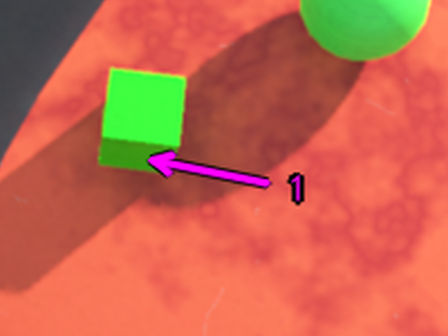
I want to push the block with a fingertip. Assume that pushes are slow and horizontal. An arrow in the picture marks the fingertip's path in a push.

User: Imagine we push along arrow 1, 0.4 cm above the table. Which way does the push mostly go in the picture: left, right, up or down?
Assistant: left

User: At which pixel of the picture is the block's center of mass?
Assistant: [140, 121]

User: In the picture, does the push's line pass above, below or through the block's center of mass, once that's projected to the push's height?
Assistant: Below it

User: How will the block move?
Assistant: It slides, and turns clockwise by about 35° (seen from above).
